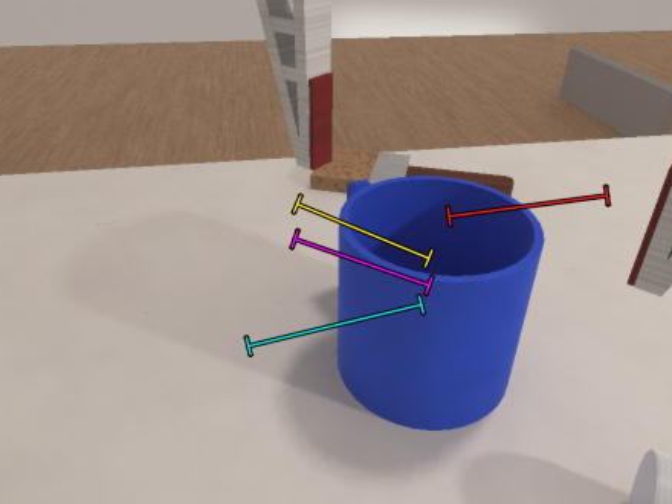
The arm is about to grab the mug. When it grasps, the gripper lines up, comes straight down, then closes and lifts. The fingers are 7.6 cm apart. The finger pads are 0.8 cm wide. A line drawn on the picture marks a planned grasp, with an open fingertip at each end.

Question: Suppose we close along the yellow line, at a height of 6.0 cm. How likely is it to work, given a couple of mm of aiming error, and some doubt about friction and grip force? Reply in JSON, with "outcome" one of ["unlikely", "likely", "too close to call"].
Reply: {"outcome": "likely"}
